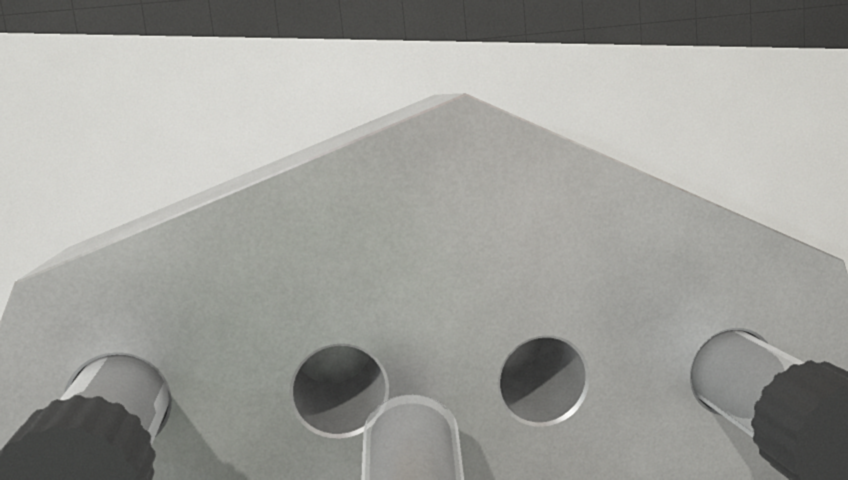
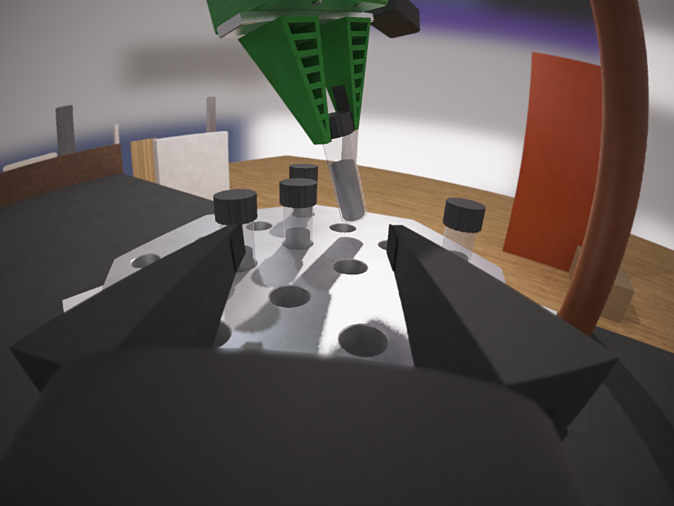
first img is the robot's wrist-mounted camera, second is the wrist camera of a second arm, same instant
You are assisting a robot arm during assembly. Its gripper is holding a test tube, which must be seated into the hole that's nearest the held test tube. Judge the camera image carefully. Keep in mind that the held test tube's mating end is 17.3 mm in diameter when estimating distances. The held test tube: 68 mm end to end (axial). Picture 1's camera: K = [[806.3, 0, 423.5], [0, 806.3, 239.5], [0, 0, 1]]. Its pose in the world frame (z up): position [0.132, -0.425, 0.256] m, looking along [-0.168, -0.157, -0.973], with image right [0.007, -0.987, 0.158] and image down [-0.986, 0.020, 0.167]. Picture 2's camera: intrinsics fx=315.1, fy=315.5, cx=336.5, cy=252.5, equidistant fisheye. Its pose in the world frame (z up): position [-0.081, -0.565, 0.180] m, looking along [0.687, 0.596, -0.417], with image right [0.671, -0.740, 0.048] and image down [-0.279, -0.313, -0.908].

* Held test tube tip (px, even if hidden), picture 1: [410, 429]
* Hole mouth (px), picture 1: [339, 391]
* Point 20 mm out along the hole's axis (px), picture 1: [346, 432]
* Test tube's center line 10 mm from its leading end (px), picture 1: [412, 467]
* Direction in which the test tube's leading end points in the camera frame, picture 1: [-0.04, -0.43, 0.90]
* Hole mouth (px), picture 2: [342, 227]
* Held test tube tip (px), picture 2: [354, 217]
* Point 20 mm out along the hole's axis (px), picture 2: [344, 199]
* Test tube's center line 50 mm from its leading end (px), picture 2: [337, 143]
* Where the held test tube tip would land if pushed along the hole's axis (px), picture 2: [353, 234]
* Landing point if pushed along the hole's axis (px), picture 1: [402, 406]
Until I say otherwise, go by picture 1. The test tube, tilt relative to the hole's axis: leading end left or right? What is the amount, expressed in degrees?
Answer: Right, 9.9°
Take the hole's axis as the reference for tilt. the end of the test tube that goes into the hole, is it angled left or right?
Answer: right
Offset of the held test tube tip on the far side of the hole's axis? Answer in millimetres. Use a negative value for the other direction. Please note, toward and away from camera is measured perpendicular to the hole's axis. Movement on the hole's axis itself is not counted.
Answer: +7
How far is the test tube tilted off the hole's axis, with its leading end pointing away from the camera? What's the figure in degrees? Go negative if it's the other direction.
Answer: -14.1
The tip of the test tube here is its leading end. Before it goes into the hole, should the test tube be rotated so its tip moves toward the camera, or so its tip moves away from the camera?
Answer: It should be rotated so its tip moves away from the camera.
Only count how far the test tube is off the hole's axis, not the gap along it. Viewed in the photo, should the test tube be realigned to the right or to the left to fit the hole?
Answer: Left
